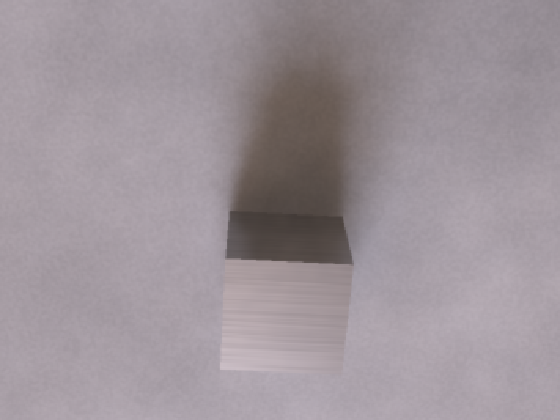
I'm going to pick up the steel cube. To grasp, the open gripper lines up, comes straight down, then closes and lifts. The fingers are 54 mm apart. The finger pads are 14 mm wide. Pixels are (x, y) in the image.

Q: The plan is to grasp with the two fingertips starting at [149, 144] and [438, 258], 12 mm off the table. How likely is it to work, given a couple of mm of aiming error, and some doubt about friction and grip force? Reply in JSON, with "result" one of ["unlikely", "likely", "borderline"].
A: {"result": "unlikely"}
